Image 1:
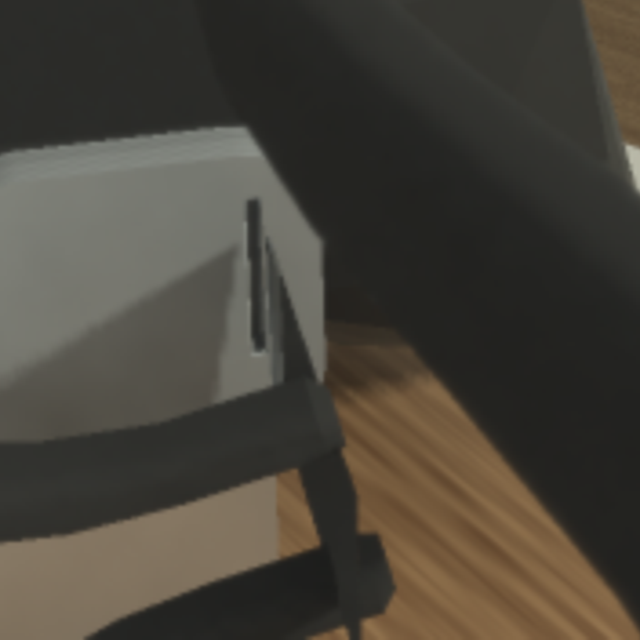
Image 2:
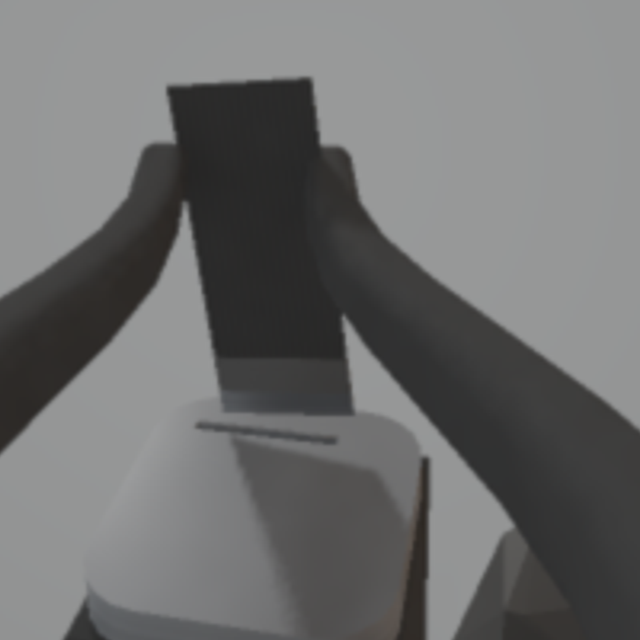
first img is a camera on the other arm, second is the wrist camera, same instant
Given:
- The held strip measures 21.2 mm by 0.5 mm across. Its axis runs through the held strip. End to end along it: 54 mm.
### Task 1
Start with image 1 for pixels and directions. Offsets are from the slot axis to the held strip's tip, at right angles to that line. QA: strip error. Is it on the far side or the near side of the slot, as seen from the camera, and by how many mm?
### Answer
Far side, 3.5 mm
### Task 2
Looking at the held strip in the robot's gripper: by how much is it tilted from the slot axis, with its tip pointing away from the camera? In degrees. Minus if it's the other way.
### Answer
+6
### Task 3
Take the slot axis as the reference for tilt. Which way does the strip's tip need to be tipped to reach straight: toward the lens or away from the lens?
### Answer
Toward the lens, by 6°.
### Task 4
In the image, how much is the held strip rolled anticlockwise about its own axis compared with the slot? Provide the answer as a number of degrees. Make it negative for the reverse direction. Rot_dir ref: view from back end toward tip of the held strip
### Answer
-1
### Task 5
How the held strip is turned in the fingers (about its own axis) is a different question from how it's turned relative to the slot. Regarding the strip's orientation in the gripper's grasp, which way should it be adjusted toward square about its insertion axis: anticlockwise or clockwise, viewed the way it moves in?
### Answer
Anticlockwise
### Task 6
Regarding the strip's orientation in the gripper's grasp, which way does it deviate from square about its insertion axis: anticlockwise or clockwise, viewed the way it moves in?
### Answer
Clockwise
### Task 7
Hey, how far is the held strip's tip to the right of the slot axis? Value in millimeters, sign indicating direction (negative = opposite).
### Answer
+0.5
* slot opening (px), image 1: (255, 278)
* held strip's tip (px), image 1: (271, 314)
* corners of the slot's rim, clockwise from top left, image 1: (245, 201), (259, 199), (265, 352), (252, 354)
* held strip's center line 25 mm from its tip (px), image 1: (307, 427)
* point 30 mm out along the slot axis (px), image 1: (300, 434)
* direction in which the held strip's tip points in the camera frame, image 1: [-0.13, -0.29, 0.95]
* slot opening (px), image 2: (266, 432)
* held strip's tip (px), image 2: (288, 413)
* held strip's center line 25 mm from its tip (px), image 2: (266, 269)
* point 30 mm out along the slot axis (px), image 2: (258, 260)
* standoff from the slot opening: 3.1 mm
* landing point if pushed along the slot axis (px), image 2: (288, 430)
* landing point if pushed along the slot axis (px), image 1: (266, 299)
